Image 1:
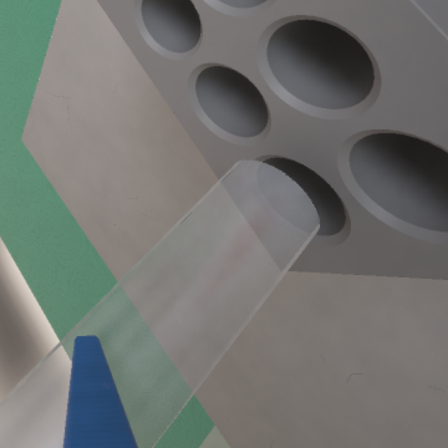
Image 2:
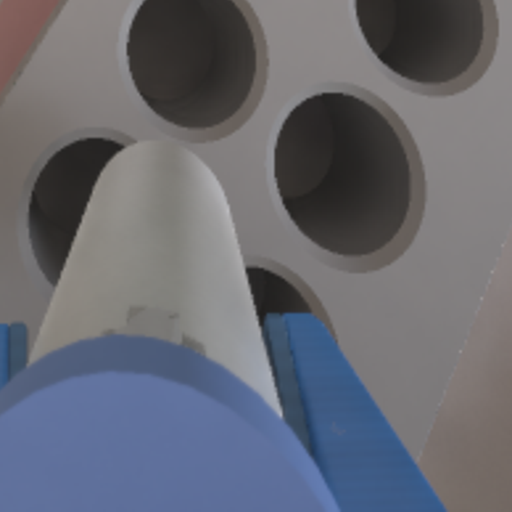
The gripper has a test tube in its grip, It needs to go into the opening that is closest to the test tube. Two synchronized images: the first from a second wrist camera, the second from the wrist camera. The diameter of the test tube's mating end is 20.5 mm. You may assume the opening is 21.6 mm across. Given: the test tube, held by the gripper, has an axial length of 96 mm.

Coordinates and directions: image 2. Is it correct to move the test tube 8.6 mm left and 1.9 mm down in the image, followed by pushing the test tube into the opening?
No. Tilt the test tube's rear end 7° right, pivoting on its tip. Then make that move, and push it straight in.
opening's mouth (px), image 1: (294, 199)
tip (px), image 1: (275, 194)
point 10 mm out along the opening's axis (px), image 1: (274, 222)
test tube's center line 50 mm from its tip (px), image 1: (129, 360)
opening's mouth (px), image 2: (97, 222)
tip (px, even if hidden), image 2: (159, 222)
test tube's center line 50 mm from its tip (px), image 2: (153, 350)
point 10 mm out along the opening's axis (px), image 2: (101, 239)
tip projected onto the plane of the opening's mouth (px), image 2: (152, 207)
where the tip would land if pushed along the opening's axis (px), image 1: (295, 172)
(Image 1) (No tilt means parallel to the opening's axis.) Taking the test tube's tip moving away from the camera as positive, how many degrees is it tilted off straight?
-7°
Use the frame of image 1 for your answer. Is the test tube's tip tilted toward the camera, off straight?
Yes.
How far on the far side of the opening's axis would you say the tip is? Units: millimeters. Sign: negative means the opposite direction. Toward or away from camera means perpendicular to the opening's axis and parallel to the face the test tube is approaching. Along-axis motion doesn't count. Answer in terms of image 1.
-8.0
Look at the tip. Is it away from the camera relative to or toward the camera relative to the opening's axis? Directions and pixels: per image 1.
toward
